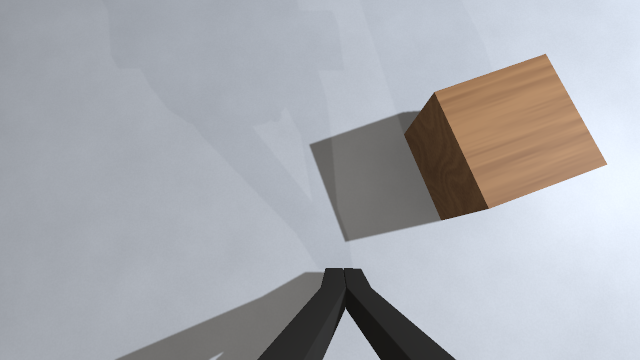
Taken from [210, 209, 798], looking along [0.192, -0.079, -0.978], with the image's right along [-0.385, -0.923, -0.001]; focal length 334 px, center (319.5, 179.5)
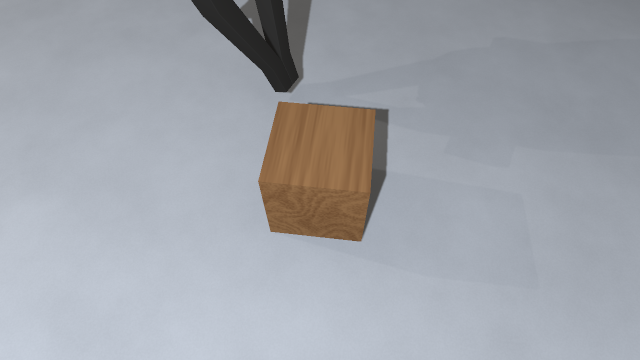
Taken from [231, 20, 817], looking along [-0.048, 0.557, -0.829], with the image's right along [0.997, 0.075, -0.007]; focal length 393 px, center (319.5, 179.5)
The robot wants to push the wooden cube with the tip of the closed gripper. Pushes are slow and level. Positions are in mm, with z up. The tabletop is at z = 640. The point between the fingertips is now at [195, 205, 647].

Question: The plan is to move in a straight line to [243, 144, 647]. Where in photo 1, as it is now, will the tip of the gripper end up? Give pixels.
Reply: [419, 129]

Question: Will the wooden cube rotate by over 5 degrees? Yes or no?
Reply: Yes
